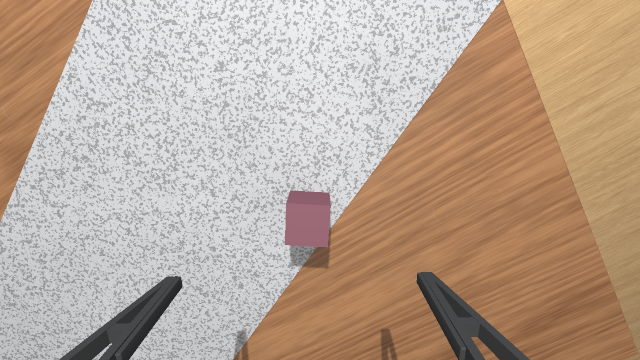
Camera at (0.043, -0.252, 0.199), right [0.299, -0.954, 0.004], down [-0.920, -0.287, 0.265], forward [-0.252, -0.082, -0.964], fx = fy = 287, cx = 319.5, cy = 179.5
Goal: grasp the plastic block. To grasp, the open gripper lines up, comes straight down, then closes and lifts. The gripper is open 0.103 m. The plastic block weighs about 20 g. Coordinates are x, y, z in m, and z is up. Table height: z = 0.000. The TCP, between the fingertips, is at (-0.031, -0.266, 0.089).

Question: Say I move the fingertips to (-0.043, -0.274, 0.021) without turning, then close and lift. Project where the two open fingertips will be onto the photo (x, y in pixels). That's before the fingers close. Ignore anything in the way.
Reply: (235, 238) and (387, 236)

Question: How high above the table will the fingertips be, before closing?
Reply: 0.021 m

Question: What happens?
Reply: It's held firmly, and lifts cleanly.
